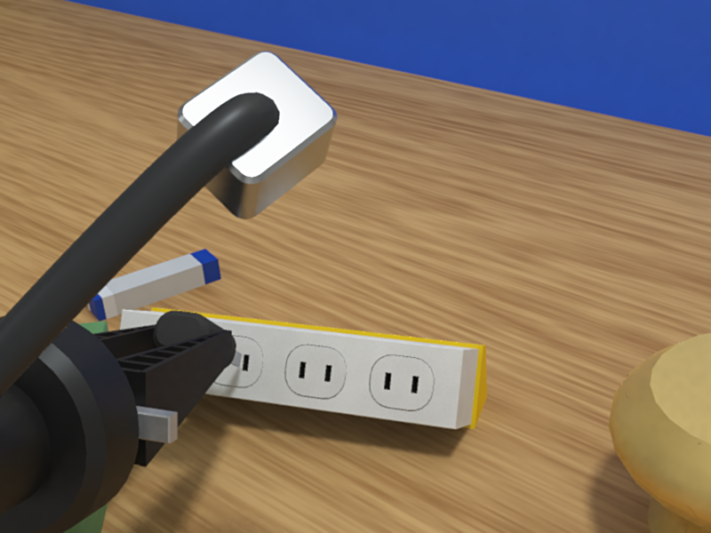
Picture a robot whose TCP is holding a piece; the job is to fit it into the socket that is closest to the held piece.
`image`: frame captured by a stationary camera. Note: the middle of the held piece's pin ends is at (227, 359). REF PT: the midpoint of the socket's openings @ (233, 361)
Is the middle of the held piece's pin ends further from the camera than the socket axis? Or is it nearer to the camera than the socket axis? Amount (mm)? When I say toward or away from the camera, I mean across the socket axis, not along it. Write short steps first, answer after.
Tip at (227, 359), socket at (233, 361)
Gap along the axis ≈ 6.9 mm
Pushed straight in, it lands at (233, 358)
Its miss has a component of 0.3 px further from the camera
Scale that way ≈ 1.94 px/mm
Offset = 0.3 / 1.94 = 0.2 mm
=> Further, 0.2 mm
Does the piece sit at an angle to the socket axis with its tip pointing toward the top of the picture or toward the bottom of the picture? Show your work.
Tip at (227, 359)
50 mm back along its center line: (184, 334)
If it were straight, that would be at (176, 360)
The difference has a component of 25.9 px toward the top of the picture
At about 2.38 px/mm, that's 25.9 / 2.38 = 10.9 mm
Its tail end leans asin(10.9 / 50) = 13° that way, so its tip points toward the bottom of the picture
=> Down
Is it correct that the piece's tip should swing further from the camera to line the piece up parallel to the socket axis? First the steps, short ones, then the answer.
Tip at (227, 359)
50 mm back along its center line: (184, 334)
If it were straight, that would be at (176, 360)
The difference has a component of 6.7 px nearer to the camera
At about 2.13 px/mm, that's 6.7 / 2.13 = 3.1 mm
Its tail end leans asin(3.1 / 50) = 4° that way, so its tip points further from the camera
=> No
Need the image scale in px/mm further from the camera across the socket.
1.9
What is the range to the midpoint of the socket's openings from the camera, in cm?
50.7 cm
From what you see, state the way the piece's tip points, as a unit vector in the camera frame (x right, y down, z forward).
[0.25, 0.29, 0.92]
